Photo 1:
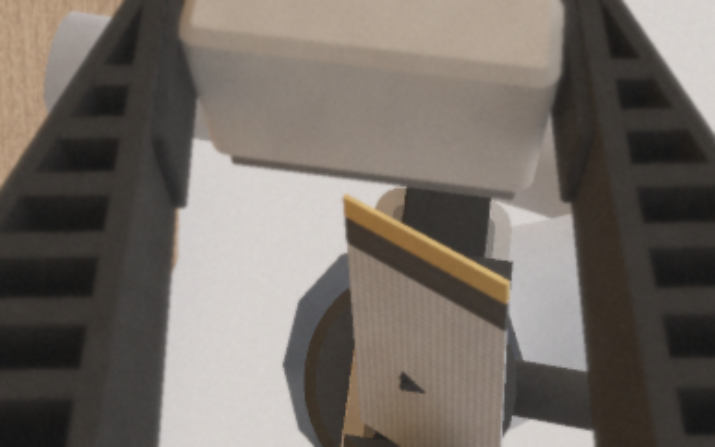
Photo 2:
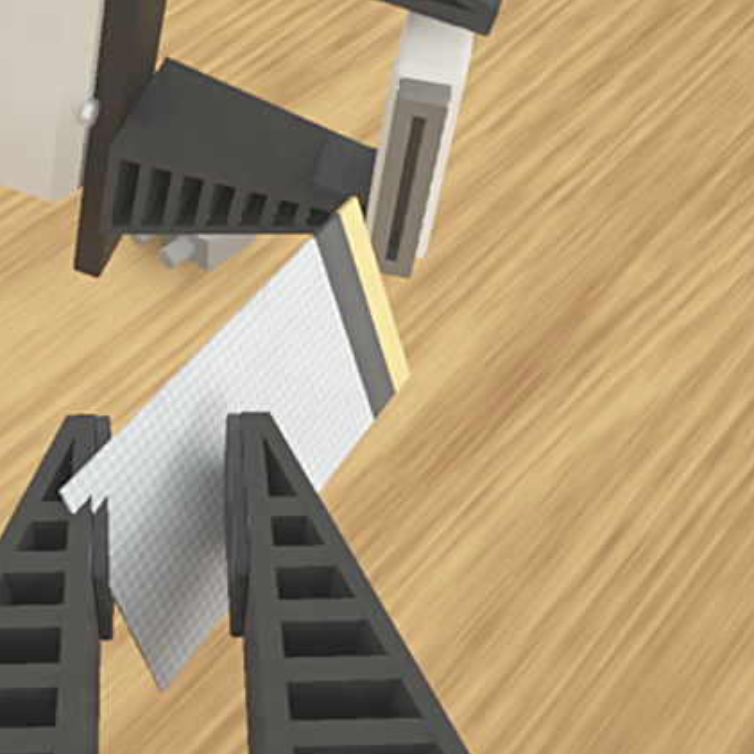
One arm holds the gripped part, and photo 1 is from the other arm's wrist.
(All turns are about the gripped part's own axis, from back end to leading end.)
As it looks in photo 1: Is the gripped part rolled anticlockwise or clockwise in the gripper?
clockwise

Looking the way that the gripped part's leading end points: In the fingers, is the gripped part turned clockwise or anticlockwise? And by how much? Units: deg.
anticlockwise, 24 degrees

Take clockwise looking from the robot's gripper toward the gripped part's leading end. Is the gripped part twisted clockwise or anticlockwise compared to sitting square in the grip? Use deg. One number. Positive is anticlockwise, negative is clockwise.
24
